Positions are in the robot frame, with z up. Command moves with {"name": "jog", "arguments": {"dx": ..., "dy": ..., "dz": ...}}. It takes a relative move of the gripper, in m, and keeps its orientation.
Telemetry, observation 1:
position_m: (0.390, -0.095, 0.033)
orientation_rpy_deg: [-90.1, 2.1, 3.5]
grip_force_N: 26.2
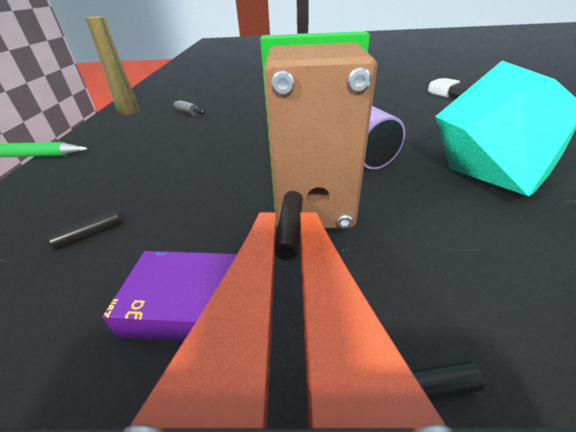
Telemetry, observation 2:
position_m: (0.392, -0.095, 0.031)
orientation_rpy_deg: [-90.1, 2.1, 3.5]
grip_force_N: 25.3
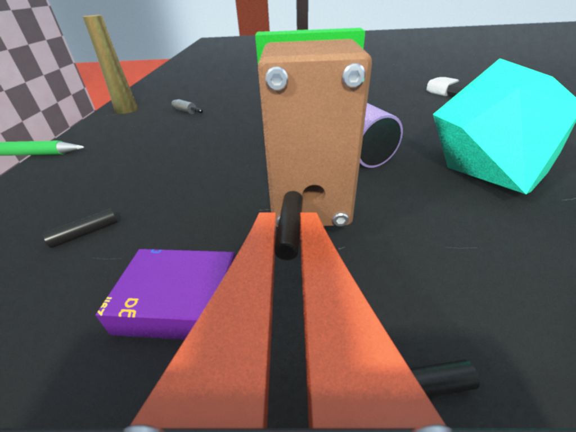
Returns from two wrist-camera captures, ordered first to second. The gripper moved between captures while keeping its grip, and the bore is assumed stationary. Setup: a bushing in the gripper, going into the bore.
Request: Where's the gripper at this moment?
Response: (0.392, -0.095, 0.031)

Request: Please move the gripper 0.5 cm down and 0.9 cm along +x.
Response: {"name": "jog", "arguments": {"dx": 0.009, "dy": 0.000, "dz": -0.005}}
